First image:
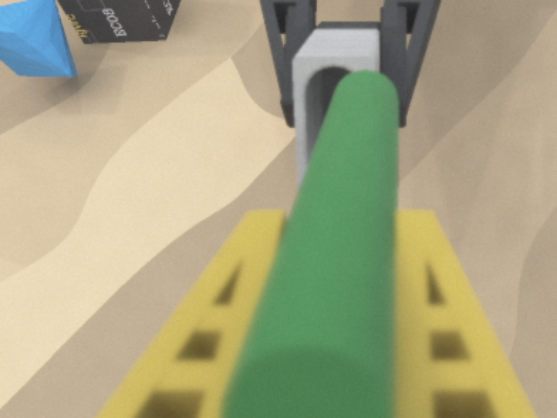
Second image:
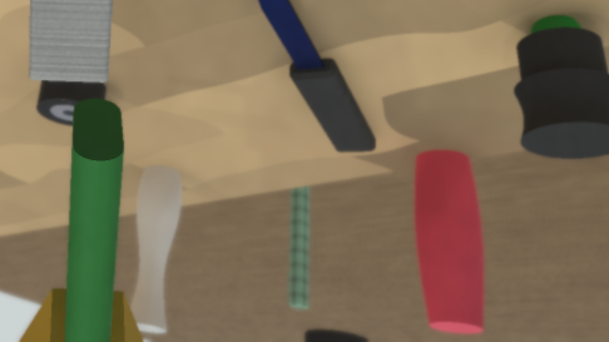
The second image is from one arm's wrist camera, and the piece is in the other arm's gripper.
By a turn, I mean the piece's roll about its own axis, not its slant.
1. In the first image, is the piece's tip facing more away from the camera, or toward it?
away
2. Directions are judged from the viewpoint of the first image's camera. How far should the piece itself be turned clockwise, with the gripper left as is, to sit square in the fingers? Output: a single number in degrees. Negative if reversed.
0
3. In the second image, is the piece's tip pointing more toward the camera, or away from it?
toward
